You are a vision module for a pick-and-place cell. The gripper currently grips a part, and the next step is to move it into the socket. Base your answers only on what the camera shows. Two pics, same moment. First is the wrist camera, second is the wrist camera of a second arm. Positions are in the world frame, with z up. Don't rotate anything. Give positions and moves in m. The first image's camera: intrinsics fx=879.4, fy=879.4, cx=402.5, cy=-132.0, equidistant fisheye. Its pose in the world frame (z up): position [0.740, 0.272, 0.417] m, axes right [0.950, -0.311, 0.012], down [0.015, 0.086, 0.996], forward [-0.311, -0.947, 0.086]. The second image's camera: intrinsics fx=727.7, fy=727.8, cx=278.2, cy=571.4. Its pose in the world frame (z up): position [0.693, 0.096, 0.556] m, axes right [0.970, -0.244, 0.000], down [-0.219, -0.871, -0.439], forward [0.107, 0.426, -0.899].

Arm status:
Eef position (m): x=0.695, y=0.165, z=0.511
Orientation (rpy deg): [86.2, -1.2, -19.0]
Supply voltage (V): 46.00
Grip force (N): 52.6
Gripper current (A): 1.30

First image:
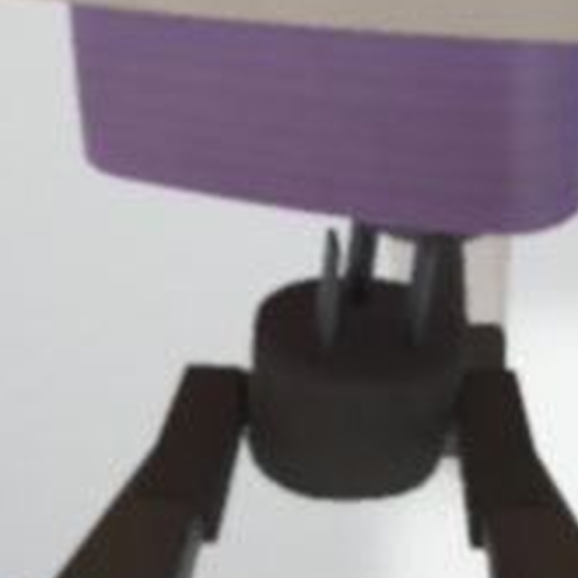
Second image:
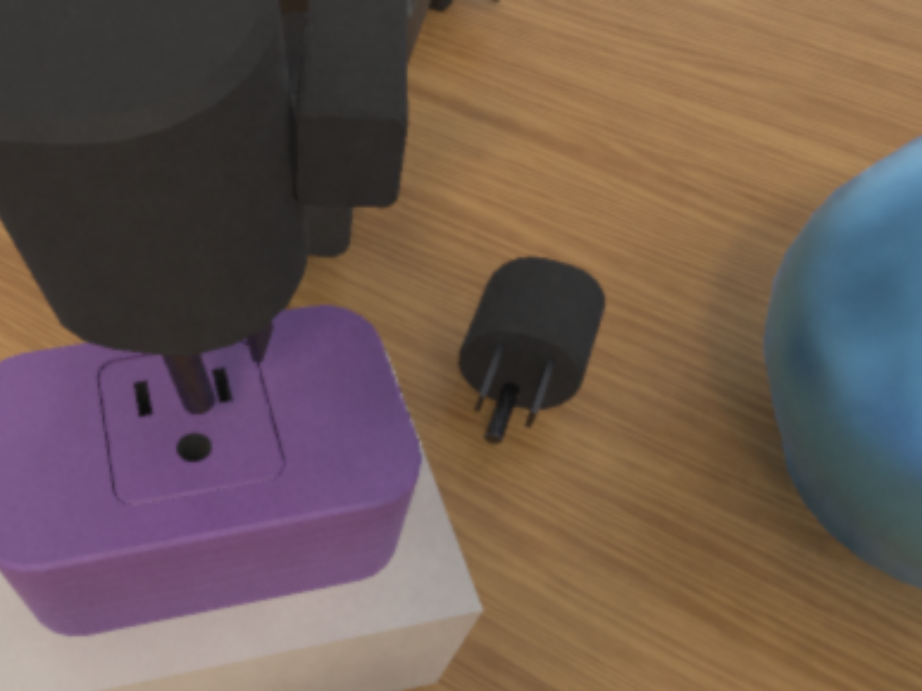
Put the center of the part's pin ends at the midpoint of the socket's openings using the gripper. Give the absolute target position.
x=0.691, y=0.166, z=0.501

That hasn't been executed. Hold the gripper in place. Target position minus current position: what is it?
x=0.000, y=0.000, z=0.000
